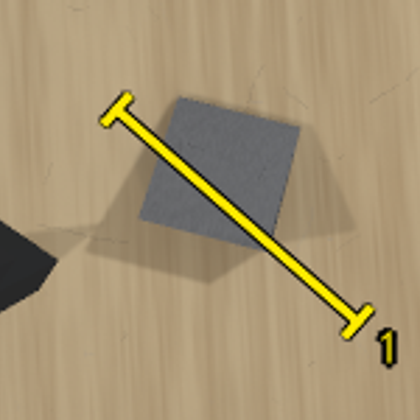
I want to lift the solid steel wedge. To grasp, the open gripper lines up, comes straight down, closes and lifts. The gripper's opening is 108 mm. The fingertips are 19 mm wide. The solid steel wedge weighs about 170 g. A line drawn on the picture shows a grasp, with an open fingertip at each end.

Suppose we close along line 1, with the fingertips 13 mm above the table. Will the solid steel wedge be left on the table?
Yes.
